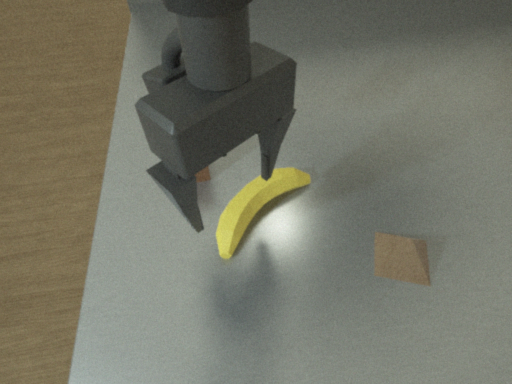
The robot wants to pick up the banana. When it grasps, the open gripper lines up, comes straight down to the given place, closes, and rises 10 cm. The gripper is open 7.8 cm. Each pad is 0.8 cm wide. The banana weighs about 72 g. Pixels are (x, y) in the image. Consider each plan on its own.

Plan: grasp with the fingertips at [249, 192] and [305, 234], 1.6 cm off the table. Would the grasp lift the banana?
No

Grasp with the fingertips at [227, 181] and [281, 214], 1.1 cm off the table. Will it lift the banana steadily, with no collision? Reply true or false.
true

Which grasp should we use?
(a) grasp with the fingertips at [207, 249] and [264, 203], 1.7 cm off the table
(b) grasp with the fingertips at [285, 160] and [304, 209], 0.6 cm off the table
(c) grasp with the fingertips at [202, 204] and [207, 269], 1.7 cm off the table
(b)
